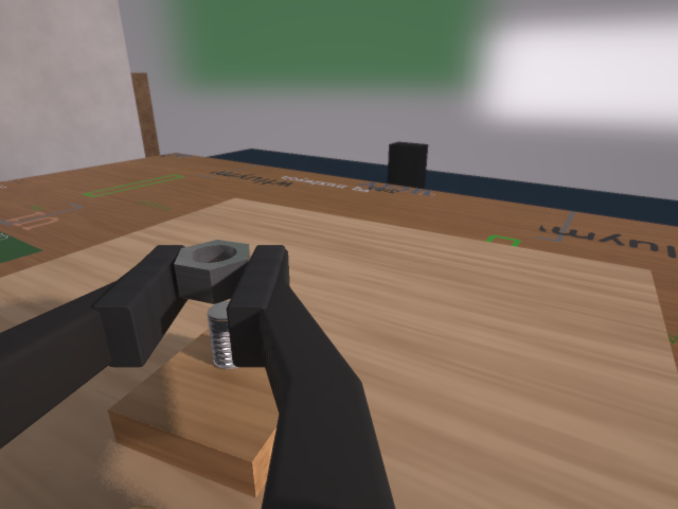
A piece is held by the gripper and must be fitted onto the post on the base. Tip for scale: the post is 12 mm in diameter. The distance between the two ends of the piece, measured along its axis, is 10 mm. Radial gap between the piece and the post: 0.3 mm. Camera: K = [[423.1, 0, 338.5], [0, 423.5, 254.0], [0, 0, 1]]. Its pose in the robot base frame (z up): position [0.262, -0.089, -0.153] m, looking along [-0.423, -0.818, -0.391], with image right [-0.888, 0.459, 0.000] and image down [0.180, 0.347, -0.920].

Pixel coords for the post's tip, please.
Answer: (226, 309)

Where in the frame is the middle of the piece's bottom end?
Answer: (217, 286)

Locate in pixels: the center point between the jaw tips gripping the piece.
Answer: (223, 270)

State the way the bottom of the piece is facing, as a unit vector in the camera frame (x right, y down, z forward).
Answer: [0.00, 0.92, 0.39]

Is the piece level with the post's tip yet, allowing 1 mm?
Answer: No

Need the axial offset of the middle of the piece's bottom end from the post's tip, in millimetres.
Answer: 10.5 mm

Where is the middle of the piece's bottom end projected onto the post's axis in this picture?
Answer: (222, 278)

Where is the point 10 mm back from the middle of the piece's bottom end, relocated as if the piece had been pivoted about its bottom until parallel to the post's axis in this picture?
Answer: (213, 254)

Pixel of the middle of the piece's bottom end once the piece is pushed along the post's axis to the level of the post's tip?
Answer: (221, 317)

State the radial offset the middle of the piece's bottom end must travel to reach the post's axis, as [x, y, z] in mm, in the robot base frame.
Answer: [-2.3, -4.1, 0.0]

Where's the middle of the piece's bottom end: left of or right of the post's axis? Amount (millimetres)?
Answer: Left, 1.6 mm

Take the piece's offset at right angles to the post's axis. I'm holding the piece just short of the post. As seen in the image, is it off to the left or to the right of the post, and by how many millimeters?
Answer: To the left, 1.6 mm

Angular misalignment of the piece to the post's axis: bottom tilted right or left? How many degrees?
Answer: 0.0°

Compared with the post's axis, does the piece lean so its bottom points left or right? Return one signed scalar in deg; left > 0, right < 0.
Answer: 0.0

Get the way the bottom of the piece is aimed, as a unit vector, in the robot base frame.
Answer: [0.00, 0.00, -1.00]

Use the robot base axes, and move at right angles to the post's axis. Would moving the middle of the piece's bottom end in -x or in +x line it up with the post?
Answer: -x

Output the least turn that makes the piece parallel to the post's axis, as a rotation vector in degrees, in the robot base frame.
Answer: [0, 0, 0]

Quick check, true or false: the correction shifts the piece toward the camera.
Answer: False
